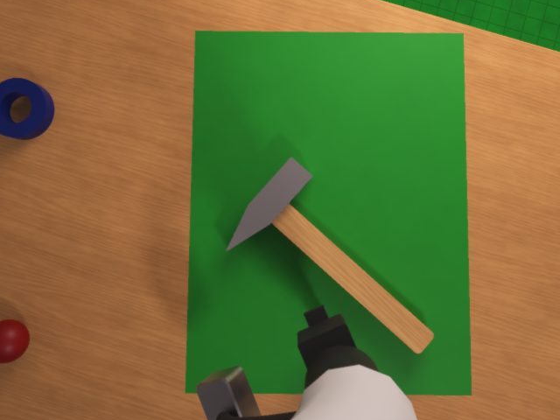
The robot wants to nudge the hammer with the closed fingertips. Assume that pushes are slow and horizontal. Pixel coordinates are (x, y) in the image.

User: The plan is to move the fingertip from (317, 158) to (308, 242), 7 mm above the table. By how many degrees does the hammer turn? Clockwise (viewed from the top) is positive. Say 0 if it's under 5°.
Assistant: 46

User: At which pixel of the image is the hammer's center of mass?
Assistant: (280, 208)

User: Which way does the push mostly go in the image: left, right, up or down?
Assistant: down
